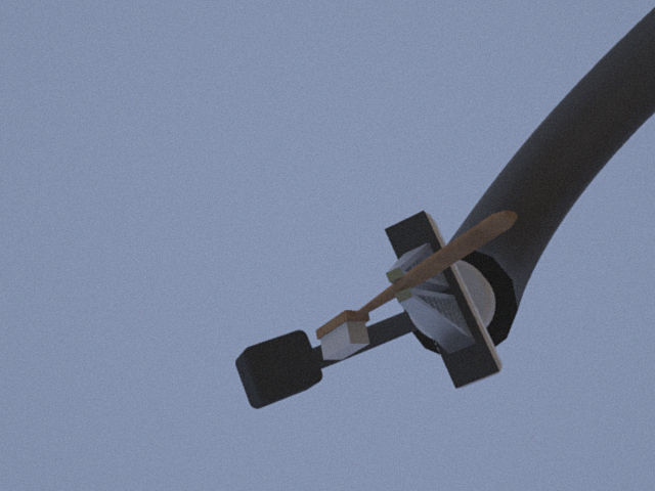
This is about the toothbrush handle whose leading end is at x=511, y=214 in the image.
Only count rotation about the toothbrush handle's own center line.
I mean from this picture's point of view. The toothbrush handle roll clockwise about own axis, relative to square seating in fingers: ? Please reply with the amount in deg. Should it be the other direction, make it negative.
16

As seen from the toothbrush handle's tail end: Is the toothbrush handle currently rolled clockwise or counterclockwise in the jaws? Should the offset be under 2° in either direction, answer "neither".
Counterclockwise

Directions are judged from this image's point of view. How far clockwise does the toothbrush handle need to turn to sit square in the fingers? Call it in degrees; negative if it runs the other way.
-16
